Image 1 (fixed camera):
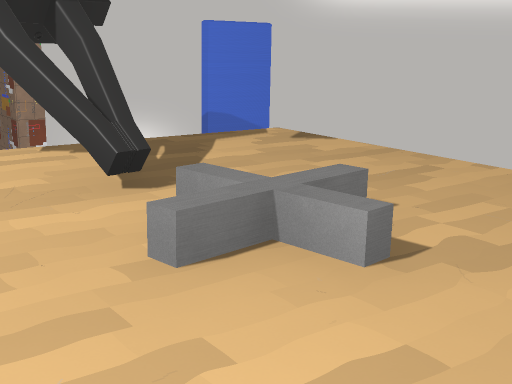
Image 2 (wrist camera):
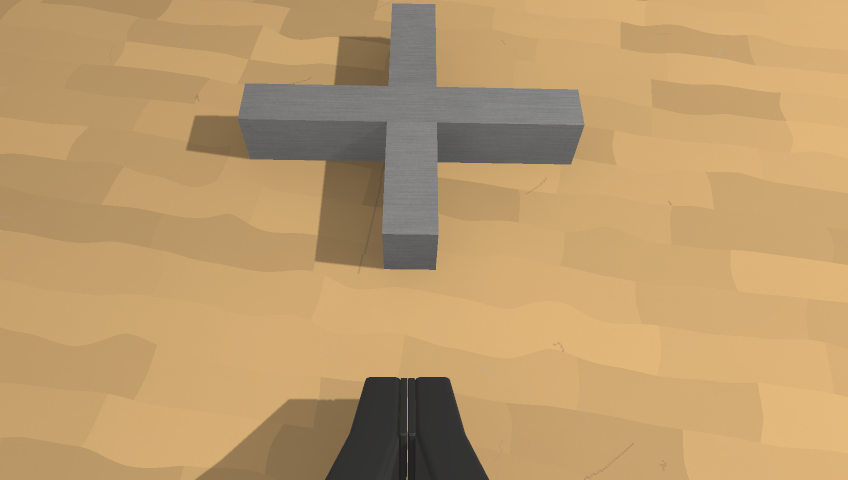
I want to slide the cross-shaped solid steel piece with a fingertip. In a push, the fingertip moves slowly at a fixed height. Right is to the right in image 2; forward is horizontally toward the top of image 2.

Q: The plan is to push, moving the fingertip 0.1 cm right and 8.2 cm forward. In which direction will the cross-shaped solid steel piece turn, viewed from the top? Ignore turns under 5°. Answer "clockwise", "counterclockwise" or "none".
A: none

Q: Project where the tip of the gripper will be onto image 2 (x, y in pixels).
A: [415, 139]

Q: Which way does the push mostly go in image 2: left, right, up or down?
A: up
